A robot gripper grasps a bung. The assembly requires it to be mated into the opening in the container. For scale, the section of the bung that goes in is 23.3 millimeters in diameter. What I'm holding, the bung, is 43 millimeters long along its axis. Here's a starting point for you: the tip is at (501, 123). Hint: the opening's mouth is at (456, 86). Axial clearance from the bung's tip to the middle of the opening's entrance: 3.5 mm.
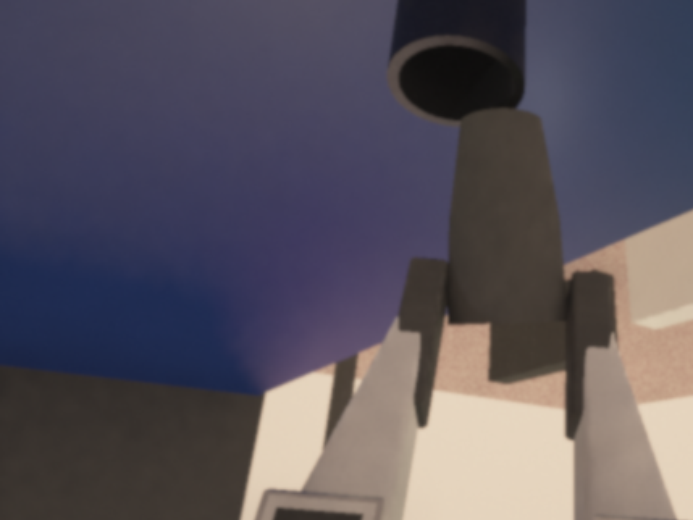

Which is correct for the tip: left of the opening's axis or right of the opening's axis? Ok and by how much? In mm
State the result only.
Right, 9.7 mm
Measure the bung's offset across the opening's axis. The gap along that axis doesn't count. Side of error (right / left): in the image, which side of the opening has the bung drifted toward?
Right
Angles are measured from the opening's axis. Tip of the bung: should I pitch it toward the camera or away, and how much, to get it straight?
Away, 16.6°
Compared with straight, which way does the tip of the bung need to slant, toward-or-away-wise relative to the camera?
Away from the camera
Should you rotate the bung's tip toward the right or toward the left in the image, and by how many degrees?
Toward the right, 4.6°
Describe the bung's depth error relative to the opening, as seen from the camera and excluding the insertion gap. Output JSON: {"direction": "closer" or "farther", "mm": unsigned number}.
{"direction": "farther", "mm": 6.8}
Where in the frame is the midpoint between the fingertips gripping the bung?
(509, 281)
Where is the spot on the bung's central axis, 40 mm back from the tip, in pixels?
(507, 310)
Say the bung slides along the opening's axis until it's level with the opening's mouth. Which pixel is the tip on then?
(501, 110)
